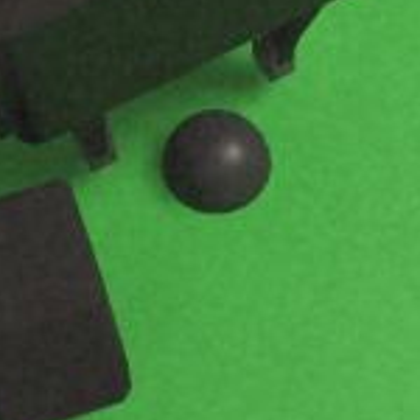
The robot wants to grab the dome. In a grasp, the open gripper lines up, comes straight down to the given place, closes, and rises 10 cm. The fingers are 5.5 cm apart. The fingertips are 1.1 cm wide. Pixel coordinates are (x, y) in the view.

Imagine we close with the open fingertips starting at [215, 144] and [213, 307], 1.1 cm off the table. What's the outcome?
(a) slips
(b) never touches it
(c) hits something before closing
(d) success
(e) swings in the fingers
c
